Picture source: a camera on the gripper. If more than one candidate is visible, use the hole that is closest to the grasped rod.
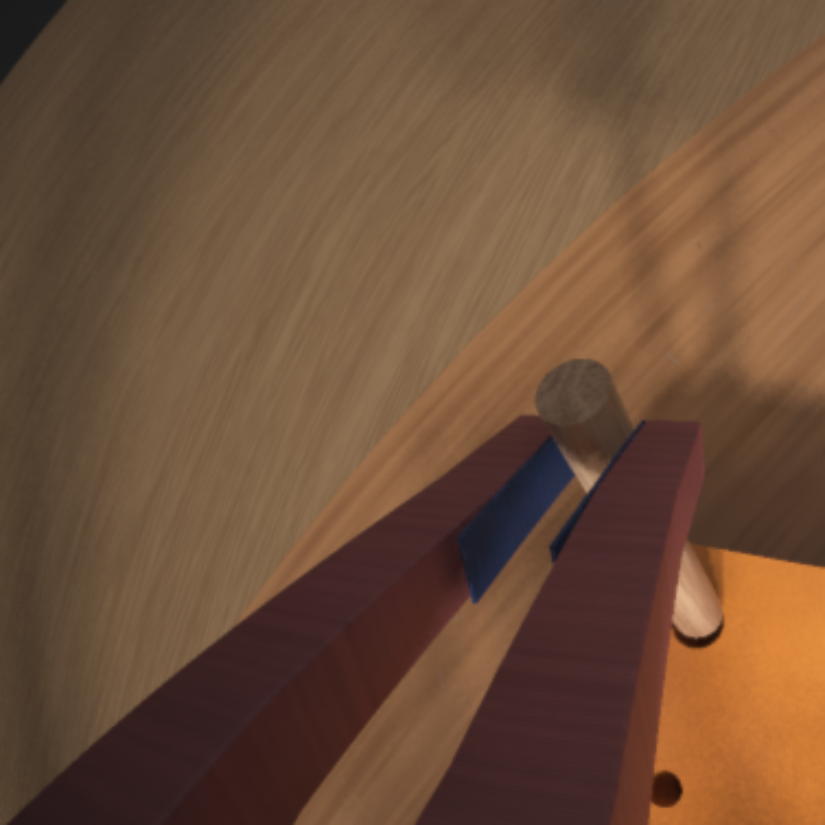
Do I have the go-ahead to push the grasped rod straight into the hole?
No. Swing the grasped rod's back end 11° toward the bottom of the picture, pivoting on its tip. Shift the grasped rod 1 mm left and 1 mm toward the bottom of the picture. Then guide it straight in.

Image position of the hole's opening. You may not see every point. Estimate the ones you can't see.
x=697, y=621

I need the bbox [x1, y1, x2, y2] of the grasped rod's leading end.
[673, 590, 722, 637]

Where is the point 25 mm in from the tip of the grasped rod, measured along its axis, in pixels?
x=670, y=567

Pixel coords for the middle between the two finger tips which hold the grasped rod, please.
x=609, y=445

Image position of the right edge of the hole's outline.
x=723, y=622

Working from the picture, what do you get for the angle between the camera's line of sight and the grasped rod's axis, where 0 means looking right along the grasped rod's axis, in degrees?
25

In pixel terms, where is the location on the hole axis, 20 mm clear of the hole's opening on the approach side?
x=676, y=604

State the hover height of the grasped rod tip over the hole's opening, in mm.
2

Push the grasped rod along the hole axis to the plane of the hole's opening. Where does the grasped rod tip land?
x=700, y=615
